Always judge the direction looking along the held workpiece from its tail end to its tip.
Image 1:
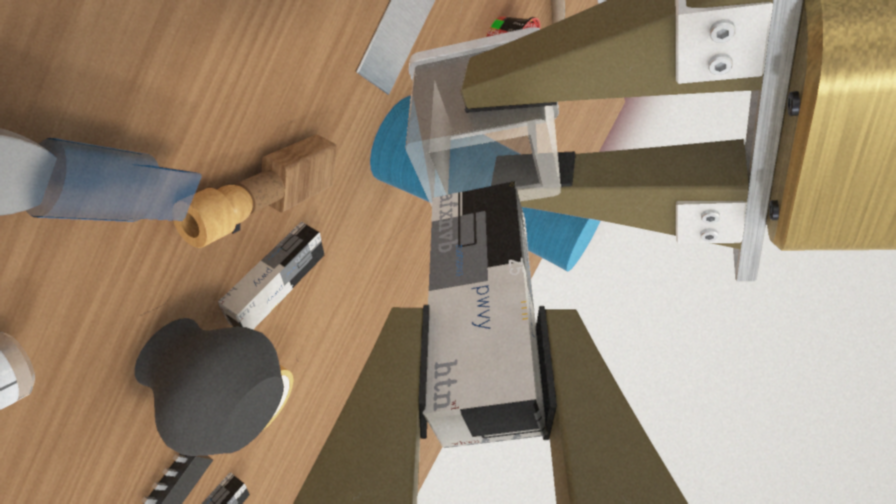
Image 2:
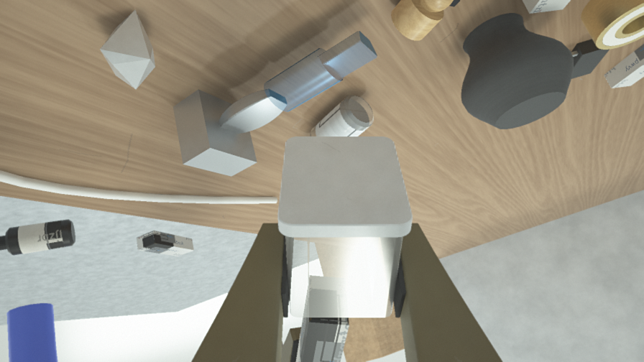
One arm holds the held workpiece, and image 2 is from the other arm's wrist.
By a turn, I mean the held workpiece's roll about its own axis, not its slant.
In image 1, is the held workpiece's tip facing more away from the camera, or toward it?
Away
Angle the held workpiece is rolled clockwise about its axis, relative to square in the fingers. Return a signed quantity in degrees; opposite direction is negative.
-15.5
